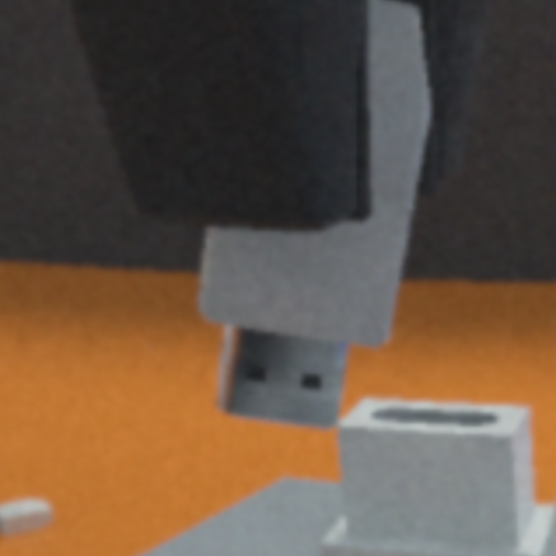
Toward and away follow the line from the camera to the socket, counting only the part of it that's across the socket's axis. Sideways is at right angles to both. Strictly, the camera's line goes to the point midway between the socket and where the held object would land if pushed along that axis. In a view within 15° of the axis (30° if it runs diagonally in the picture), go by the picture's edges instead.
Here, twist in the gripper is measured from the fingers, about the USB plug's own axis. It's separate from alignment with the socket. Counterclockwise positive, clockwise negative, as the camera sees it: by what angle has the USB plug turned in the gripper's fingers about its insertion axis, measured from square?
27°

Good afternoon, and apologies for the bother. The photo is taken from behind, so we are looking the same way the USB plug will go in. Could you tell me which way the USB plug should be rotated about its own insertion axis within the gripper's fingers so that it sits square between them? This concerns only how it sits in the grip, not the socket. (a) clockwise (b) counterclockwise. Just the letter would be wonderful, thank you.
a

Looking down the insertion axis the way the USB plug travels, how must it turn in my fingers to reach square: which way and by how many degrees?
Clockwise, 27 degrees

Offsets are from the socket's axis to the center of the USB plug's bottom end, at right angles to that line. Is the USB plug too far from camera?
No

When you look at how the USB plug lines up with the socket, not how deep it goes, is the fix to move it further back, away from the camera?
Yes

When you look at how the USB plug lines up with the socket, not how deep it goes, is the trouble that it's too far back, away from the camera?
No

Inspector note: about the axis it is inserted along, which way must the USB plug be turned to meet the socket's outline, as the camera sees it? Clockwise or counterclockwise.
clockwise

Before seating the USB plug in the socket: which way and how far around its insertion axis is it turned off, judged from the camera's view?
counterclockwise 25°

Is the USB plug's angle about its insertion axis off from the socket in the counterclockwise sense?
Yes.

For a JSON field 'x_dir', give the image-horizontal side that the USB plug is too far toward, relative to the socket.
left

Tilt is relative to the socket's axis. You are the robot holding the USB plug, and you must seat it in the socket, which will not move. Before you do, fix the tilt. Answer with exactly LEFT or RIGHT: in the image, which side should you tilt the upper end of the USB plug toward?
LEFT

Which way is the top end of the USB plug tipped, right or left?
It's tipped right.

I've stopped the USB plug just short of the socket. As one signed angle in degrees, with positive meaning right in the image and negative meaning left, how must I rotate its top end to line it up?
-12°
